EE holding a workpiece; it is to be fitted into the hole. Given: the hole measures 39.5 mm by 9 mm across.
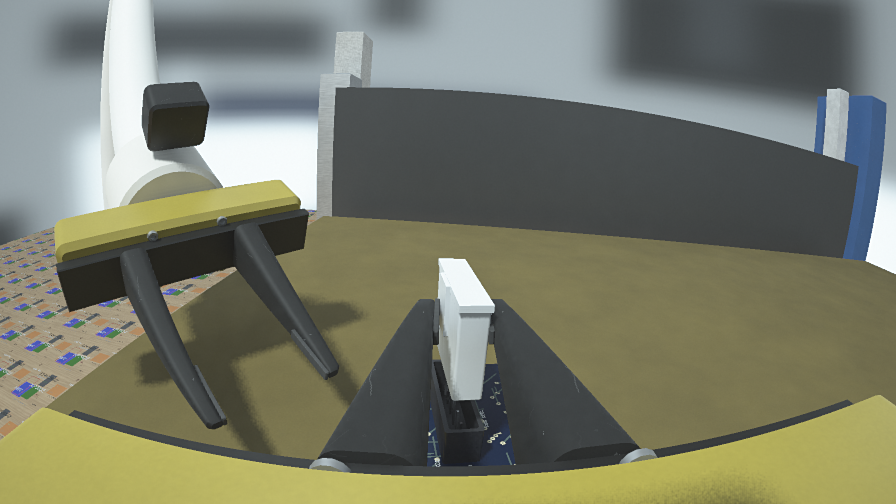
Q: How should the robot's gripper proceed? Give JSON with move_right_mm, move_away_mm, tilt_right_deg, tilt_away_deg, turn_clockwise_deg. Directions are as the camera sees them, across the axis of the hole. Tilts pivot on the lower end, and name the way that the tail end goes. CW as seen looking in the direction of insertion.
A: {"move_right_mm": 0.1, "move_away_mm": 0.1, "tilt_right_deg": 0, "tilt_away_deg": 0, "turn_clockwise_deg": 0}

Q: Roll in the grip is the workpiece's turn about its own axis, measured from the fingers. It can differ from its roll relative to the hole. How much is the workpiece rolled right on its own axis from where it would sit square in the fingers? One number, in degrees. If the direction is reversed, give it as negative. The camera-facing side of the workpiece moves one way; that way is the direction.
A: 8.2
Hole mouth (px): (453, 391)
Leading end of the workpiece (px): (455, 365)
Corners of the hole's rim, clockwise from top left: (433, 361), (457, 360), (479, 428), (449, 429)
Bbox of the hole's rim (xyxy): [433, 360, 479, 429]
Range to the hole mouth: 14.1 cm

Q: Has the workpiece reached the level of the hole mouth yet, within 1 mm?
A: No
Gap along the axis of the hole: 10.2 mm
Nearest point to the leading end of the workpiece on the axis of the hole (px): (455, 365)
